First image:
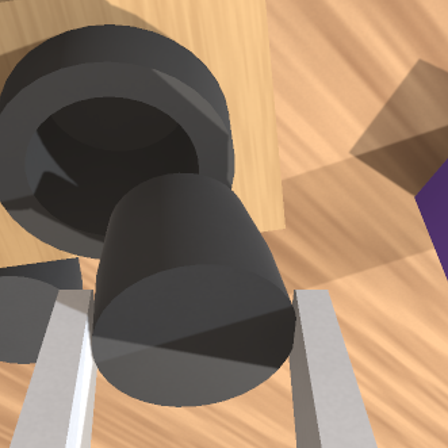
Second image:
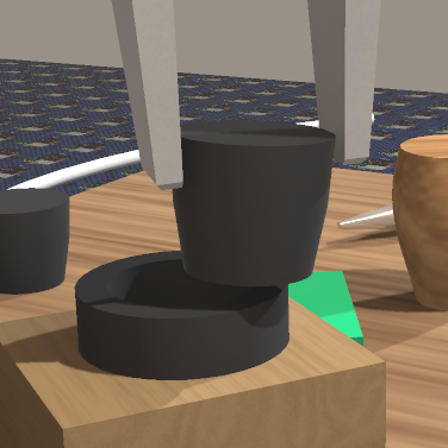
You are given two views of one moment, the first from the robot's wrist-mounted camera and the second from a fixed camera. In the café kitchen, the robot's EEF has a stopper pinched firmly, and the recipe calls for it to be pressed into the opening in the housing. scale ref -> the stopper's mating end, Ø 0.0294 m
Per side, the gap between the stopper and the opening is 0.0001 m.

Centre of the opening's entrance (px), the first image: [112, 171]
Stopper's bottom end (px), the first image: [178, 230]
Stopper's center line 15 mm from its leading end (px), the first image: [187, 288]
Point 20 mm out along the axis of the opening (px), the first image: [108, 250]
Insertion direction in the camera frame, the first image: [-0.04, -0.67, 0.74]
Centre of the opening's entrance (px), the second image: [182, 281]
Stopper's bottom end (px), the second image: [248, 269]
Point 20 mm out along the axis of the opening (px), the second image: [177, 183]
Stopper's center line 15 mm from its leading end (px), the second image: [250, 192]
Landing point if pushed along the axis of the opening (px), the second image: [249, 290]
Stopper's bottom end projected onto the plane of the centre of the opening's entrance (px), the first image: [177, 214]
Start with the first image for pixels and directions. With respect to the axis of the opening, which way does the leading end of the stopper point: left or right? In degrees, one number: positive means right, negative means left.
-4
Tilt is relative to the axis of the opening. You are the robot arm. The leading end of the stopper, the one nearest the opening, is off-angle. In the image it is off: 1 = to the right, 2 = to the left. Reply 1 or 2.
2
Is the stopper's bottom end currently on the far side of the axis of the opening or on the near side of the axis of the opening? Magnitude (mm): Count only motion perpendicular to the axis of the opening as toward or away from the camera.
9.6 mm to the far side
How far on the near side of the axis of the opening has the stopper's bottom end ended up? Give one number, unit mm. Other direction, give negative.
-9.6
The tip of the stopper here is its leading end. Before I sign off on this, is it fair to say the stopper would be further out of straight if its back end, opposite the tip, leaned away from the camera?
No
